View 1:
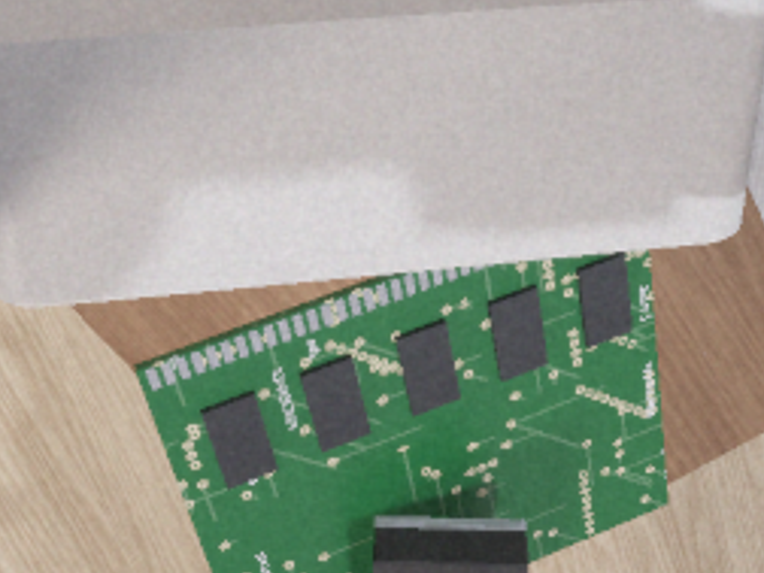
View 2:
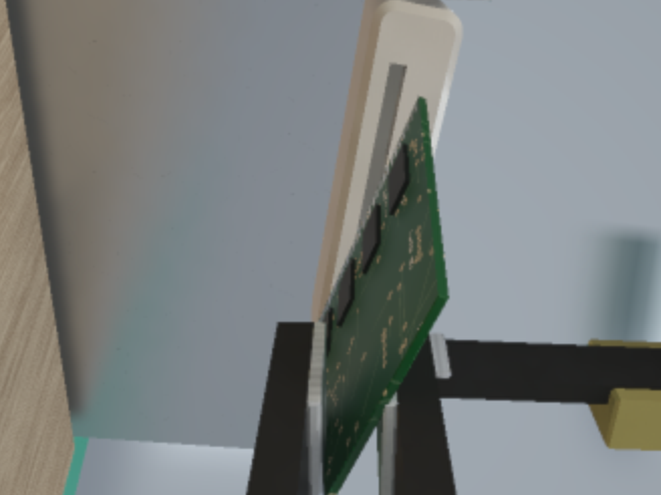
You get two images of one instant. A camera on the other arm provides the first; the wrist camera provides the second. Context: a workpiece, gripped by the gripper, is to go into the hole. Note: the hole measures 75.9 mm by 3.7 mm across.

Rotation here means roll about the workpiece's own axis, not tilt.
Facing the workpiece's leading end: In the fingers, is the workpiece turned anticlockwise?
yes

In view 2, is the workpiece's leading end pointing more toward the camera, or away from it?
away

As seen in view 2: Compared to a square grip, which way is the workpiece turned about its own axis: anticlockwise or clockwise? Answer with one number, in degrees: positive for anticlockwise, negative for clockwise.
-20
